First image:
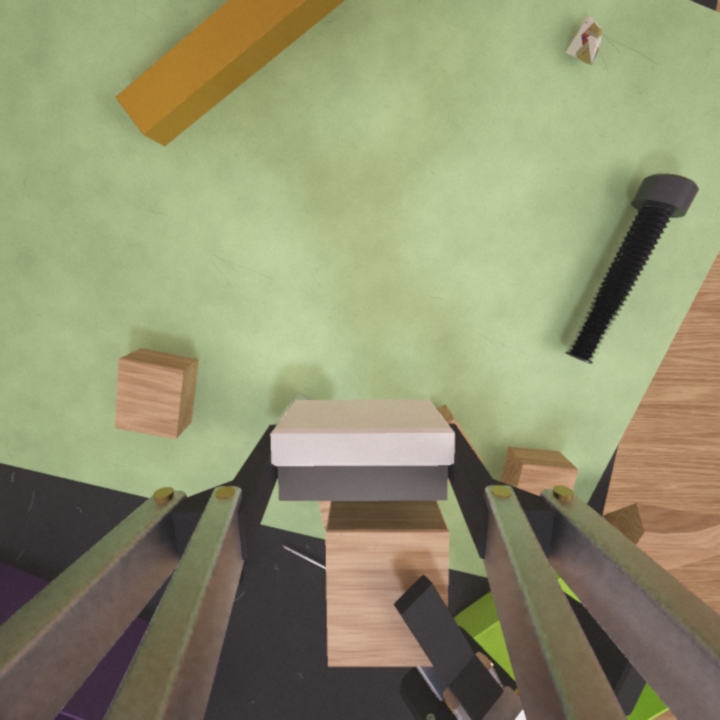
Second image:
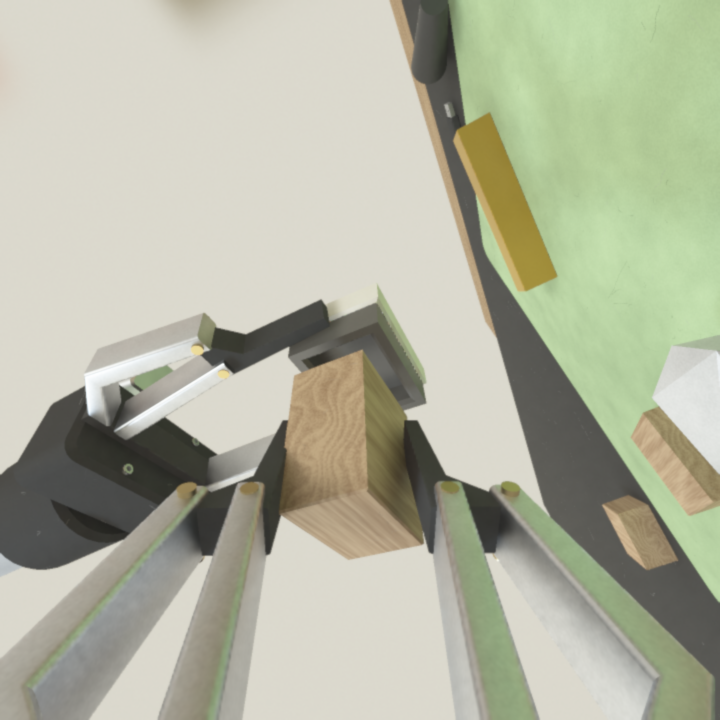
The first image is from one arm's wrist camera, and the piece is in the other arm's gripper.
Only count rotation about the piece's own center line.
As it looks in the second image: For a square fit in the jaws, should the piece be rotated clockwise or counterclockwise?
Clockwise
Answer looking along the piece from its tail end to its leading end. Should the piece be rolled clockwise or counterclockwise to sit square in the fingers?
Clockwise
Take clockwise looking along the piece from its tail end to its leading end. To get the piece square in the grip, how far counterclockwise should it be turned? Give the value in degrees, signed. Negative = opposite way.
-27
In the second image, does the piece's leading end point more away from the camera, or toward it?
Away
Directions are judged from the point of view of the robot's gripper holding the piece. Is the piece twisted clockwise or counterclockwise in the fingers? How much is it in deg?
27° counterclockwise
